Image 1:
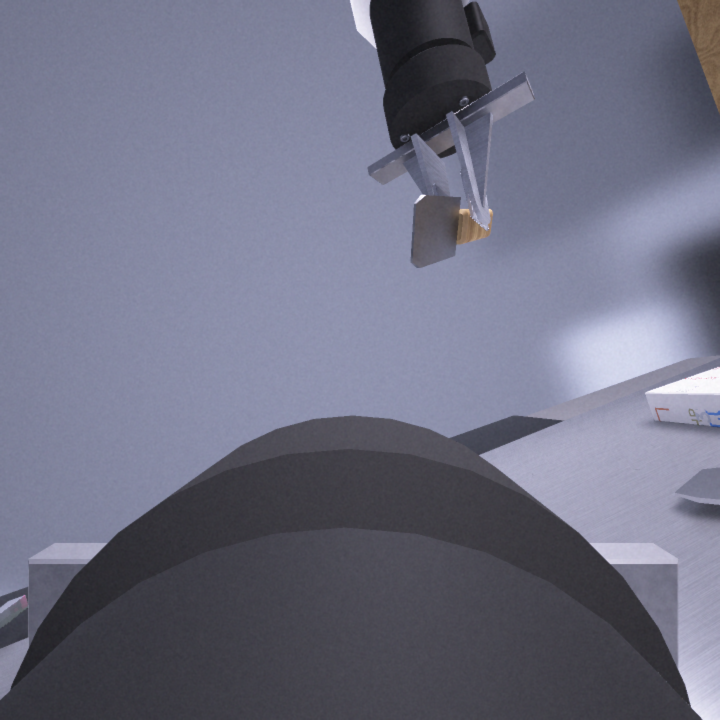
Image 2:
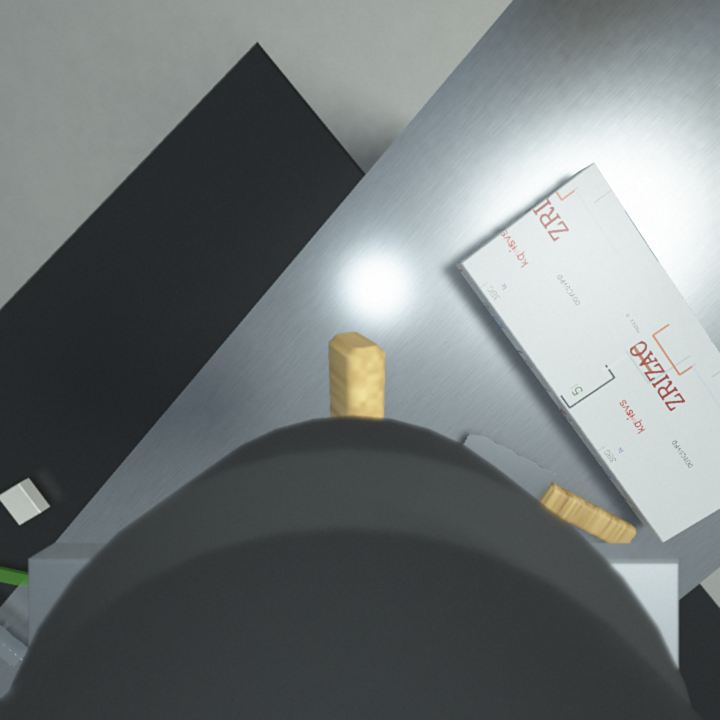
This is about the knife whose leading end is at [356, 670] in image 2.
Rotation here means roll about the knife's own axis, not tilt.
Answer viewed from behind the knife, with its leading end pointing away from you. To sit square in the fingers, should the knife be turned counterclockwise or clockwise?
Clockwise
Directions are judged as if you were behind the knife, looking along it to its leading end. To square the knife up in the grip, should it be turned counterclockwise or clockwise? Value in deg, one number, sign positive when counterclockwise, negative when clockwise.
-26
